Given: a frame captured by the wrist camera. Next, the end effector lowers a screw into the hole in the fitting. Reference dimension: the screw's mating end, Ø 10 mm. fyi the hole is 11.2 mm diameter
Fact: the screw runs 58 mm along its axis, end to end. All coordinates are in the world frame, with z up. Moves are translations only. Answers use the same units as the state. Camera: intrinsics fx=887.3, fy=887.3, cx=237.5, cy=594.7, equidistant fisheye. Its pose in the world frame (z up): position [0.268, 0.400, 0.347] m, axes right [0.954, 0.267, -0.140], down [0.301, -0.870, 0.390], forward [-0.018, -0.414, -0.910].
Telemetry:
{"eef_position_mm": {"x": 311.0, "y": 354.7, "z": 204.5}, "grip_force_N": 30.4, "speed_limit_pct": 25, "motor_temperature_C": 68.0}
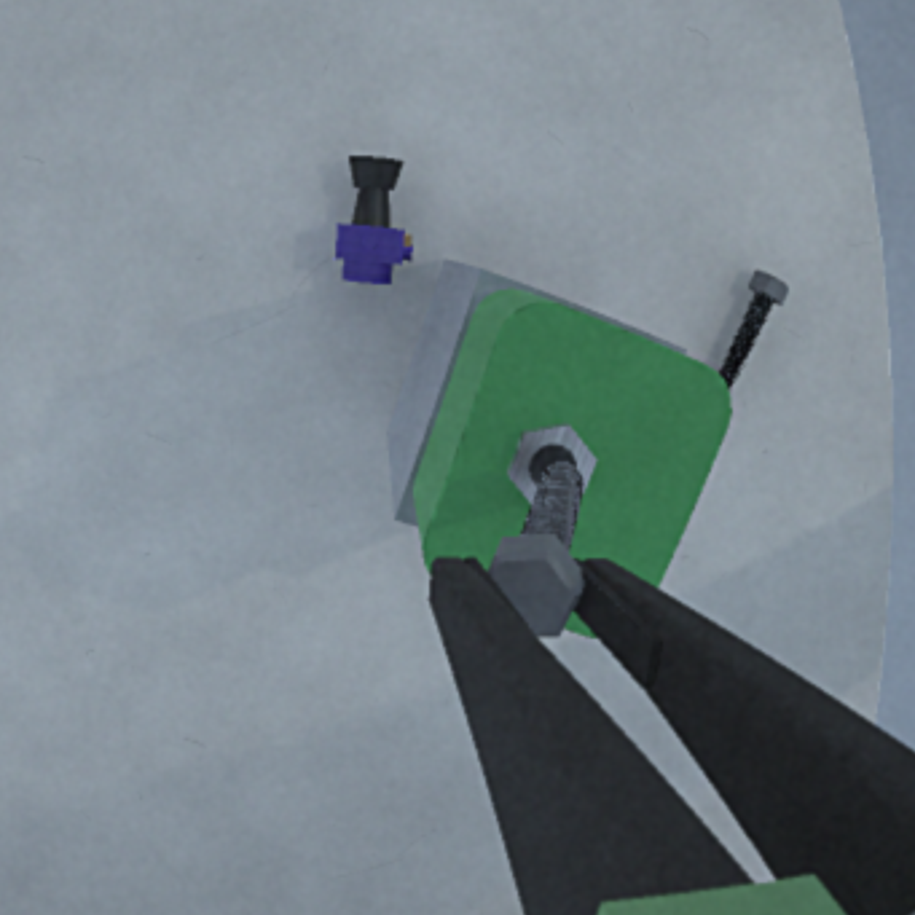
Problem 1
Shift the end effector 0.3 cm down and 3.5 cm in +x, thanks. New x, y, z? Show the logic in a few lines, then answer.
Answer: Now at {"x": 311.0, "y": 354.7, "z": 204.5}
Move by {"x": 35.0, "y": 0.0, "z": -3.0}
x: 311.0 + 35.0 = 346.0
y: 354.7 + 0.0 = 354.7
z: 204.5 - 3.0 = 201.5
Answer: {"x": 346.0, "y": 354.7, "z": 201.5}
